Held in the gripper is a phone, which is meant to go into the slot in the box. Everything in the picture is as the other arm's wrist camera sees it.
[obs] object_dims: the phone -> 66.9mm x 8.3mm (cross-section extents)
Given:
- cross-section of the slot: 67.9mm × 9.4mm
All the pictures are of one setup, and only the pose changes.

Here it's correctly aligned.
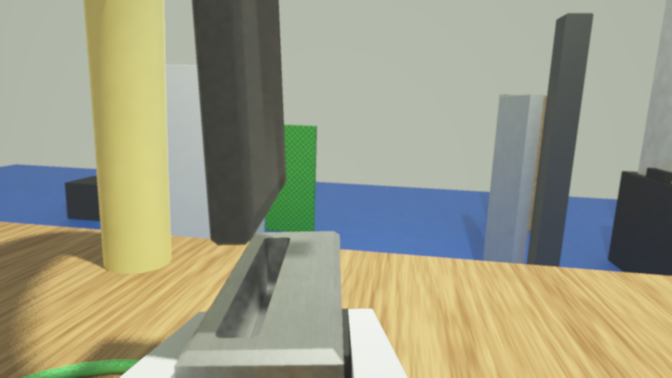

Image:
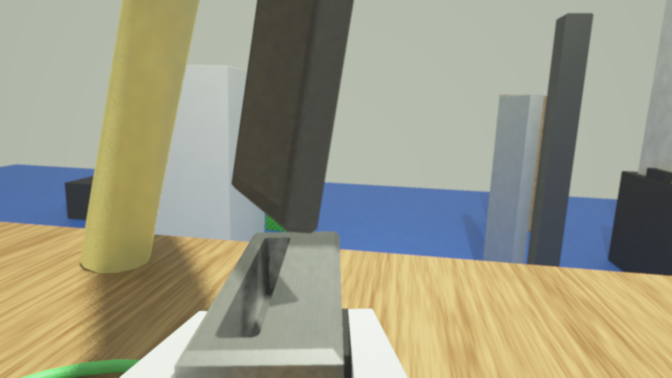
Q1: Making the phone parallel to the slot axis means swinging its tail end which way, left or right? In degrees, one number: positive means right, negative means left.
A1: -11

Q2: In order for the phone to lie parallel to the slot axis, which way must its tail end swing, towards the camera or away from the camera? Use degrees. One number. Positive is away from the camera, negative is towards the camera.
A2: -4

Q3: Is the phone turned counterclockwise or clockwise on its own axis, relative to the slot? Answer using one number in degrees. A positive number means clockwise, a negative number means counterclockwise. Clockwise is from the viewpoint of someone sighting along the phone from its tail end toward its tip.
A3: -23

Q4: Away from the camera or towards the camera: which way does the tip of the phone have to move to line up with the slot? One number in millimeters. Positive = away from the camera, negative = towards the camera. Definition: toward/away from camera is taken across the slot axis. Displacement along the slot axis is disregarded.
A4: -10

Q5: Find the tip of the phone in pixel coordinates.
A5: (264, 206)

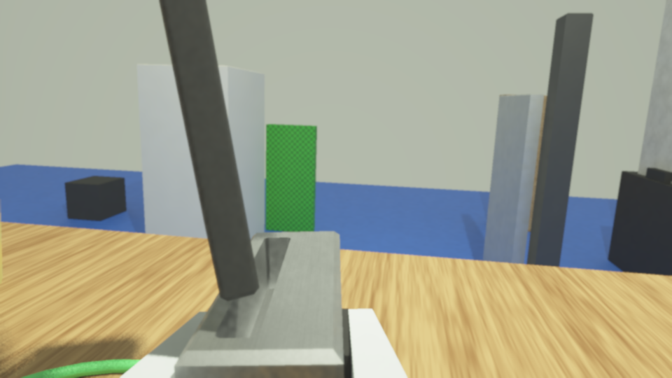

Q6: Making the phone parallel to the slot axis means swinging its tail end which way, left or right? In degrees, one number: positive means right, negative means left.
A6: +7

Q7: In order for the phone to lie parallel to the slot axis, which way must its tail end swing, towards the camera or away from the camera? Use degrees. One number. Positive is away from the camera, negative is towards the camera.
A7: -3

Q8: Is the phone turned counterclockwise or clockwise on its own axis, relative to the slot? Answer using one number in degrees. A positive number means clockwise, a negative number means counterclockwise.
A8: -19

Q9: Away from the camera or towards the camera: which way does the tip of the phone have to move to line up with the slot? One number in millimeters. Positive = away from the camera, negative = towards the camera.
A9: -2

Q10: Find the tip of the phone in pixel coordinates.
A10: (227, 257)

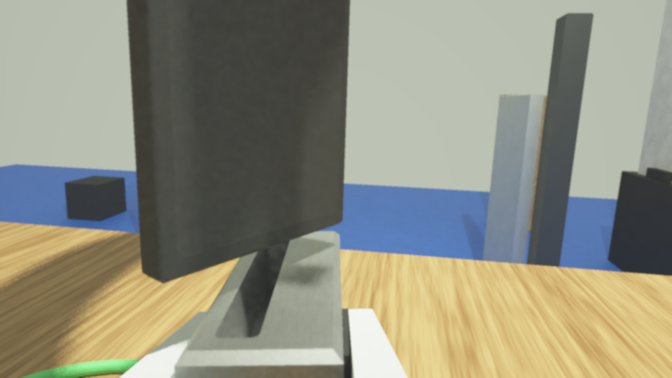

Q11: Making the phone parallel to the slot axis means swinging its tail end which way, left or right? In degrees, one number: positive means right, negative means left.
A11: -3

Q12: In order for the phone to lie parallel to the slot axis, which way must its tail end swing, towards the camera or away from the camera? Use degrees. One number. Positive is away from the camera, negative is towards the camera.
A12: +1

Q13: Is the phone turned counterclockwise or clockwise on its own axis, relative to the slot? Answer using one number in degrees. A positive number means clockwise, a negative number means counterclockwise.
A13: +37

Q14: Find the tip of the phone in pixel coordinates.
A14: (261, 245)

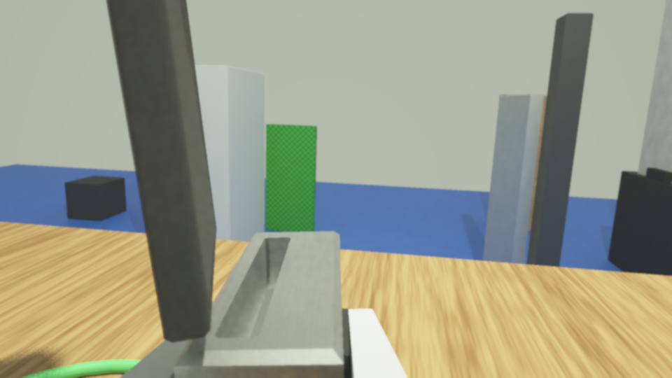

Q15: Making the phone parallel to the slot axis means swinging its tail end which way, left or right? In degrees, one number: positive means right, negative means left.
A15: +3

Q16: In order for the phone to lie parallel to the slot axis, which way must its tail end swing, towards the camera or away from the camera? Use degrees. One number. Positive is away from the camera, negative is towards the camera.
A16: +1

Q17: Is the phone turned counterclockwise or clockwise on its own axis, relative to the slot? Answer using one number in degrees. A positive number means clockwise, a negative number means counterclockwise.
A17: -14

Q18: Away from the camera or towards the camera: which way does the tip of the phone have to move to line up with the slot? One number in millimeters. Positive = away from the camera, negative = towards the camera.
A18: +8

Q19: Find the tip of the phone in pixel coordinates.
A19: (198, 272)

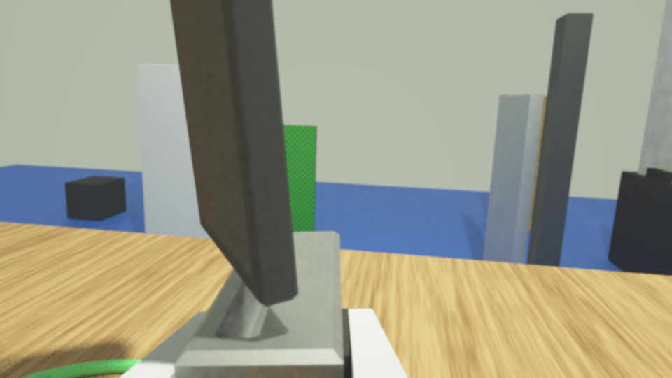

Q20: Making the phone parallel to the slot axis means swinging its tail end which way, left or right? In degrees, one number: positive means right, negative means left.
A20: +3

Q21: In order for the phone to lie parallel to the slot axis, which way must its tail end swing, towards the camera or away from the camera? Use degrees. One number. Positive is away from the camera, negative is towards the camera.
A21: +1

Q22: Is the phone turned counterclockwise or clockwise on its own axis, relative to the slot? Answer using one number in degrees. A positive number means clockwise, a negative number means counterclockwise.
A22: -27

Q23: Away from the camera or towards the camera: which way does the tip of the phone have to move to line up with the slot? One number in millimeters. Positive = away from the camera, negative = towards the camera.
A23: +4

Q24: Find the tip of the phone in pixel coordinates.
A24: (238, 255)

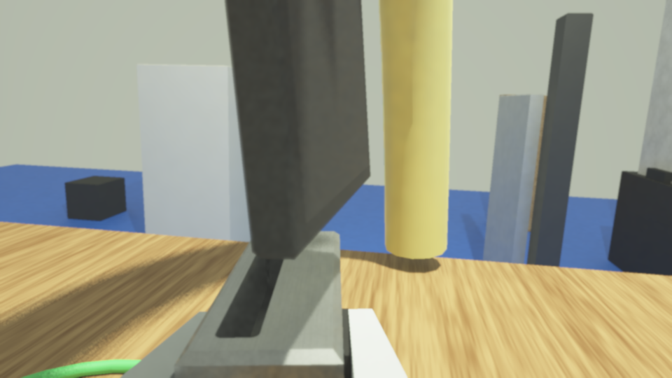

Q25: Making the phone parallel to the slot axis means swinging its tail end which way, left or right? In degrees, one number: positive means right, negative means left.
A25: +3

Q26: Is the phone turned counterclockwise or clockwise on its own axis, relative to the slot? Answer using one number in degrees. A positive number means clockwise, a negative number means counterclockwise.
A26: +14

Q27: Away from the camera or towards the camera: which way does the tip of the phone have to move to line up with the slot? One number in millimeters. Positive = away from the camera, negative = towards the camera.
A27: +21

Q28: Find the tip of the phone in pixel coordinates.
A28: (329, 208)

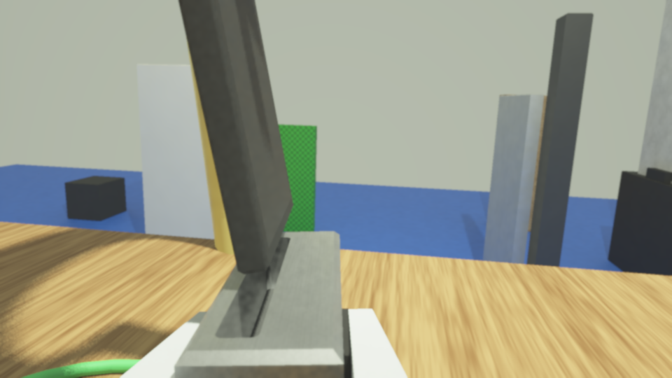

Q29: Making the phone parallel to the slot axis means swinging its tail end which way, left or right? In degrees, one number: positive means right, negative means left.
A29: +8

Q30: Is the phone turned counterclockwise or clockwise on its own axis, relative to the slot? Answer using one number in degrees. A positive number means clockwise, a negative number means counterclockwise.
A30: 0

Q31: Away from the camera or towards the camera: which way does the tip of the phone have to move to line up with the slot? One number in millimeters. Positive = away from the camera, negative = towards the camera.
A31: -22

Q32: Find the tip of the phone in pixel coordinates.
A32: (272, 234)
